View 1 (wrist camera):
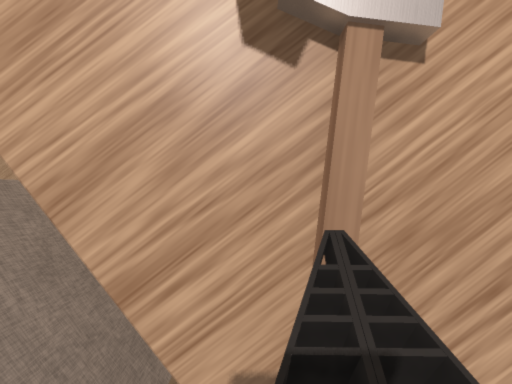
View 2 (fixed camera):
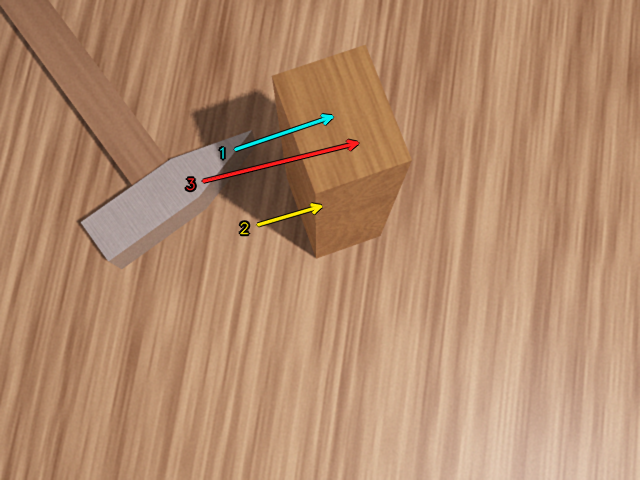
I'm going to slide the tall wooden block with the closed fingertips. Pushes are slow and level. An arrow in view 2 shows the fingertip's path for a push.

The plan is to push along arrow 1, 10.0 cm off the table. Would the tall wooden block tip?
Yes
